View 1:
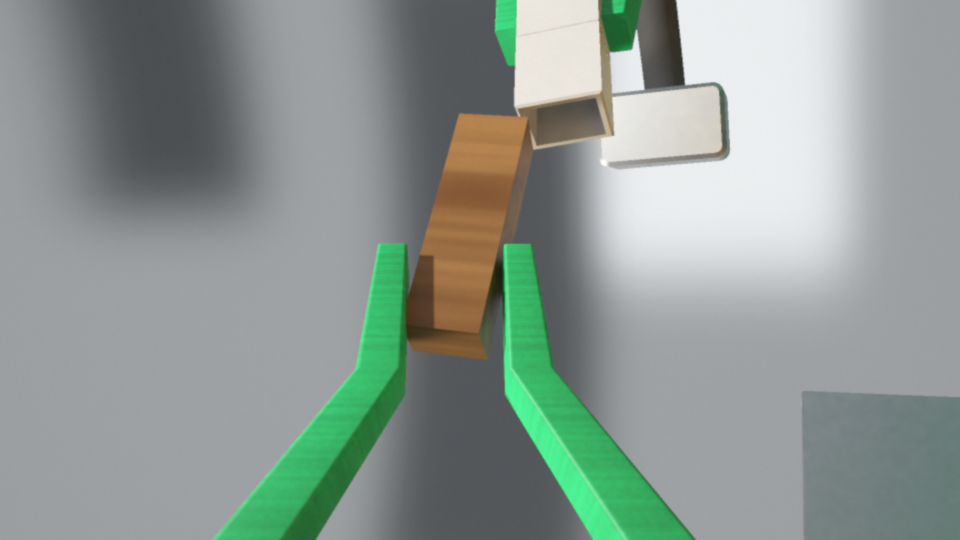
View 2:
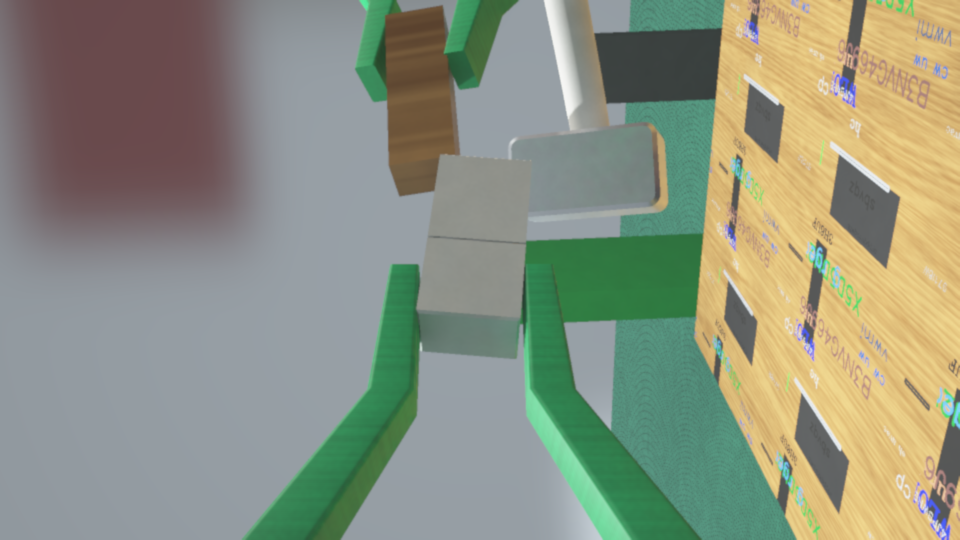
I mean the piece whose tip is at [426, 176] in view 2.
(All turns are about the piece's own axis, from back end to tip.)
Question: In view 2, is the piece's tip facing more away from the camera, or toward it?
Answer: toward
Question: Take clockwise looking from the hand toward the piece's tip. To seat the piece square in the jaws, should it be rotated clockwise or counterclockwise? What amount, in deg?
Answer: 10 deg clockwise
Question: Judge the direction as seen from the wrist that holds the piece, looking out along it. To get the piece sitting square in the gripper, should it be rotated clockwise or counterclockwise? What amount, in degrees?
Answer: 10 deg clockwise
